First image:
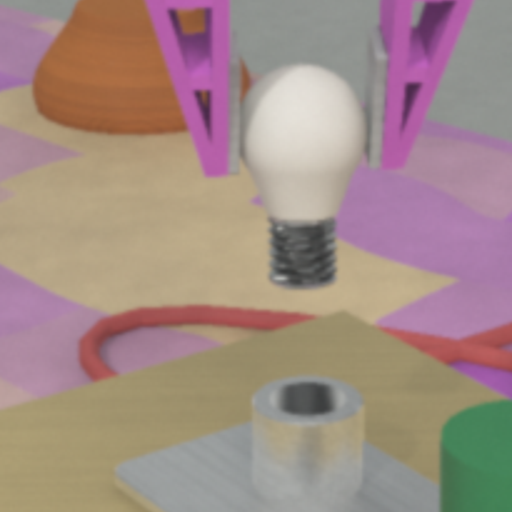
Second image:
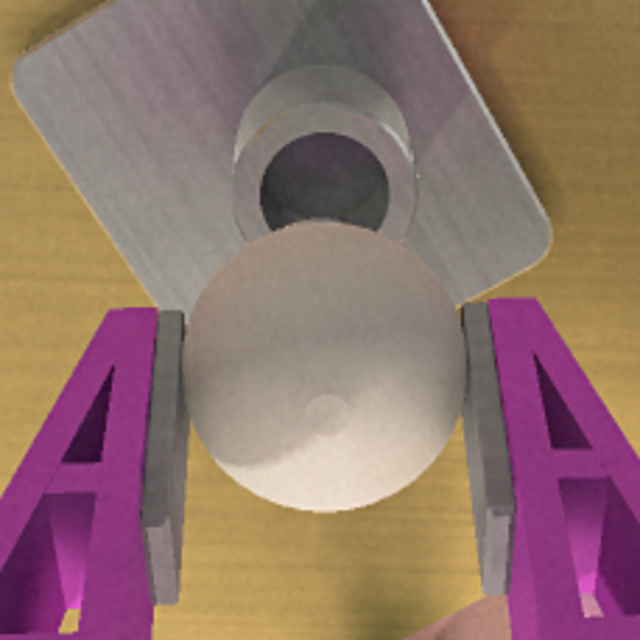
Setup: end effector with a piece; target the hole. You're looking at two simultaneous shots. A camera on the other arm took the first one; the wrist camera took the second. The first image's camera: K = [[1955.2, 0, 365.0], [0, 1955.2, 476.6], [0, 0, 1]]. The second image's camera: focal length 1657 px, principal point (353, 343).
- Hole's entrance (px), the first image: (307, 398)
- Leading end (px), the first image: (302, 281)
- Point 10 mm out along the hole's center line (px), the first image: (307, 346)
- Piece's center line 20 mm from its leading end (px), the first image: (301, 165)
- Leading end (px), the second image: (319, 278)
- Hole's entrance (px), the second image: (324, 196)
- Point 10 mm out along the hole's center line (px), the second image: (326, 228)
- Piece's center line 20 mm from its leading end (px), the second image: (323, 345)
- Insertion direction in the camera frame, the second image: [-0.03, -0.39, 0.92]
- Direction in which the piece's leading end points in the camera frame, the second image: [-0.03, -0.30, 0.95]
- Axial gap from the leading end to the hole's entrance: 22.5 mm
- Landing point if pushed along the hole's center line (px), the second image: (316, 200)
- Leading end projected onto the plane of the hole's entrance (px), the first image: (303, 400)
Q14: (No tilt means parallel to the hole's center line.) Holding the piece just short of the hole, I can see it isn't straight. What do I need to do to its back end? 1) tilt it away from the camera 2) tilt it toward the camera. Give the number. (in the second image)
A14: 1
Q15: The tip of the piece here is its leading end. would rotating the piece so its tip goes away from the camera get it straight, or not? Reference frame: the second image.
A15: no
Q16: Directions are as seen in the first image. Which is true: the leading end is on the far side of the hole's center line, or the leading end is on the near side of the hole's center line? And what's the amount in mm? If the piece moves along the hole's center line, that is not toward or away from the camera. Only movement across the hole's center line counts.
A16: 0.6 mm to the near side
